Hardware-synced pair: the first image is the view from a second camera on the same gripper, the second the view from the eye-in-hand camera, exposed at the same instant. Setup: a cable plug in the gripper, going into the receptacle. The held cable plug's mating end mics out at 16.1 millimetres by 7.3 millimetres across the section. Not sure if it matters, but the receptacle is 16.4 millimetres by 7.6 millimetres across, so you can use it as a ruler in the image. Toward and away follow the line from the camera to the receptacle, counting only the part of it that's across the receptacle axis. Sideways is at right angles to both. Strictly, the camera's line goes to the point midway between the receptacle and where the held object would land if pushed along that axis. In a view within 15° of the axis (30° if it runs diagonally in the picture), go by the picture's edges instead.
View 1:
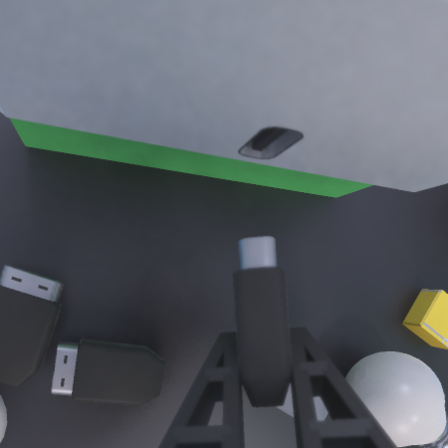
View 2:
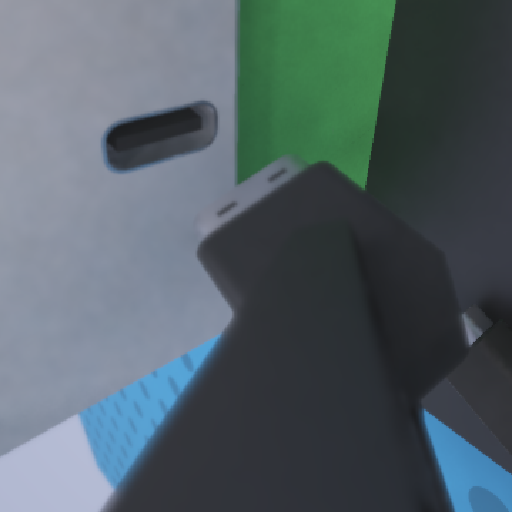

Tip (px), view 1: (256, 246)
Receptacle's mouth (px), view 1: (268, 144)
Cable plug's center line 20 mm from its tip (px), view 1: (263, 341)
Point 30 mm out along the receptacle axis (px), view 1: (255, 295)
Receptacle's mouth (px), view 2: (164, 136)
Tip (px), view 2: (254, 201)
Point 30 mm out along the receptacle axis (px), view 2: (293, 249)
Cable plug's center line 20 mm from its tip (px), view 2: (339, 293)
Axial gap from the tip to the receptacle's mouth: 19.8 mm
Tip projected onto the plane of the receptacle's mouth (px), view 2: (175, 133)
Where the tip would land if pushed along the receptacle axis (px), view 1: (264, 147)
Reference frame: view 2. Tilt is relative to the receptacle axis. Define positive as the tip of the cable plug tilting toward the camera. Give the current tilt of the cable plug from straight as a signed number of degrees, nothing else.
-10
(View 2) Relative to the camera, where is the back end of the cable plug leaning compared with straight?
Toward the camera
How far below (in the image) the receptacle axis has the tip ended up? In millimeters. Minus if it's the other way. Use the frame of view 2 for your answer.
-1.3
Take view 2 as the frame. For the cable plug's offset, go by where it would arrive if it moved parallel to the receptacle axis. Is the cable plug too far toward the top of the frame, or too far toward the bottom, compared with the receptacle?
Too far toward the top
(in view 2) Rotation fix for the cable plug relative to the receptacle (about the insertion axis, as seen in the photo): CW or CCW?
CW
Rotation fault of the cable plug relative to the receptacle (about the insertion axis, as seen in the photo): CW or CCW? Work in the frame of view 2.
CCW
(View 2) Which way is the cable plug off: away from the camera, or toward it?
away
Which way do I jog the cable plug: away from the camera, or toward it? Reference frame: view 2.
toward
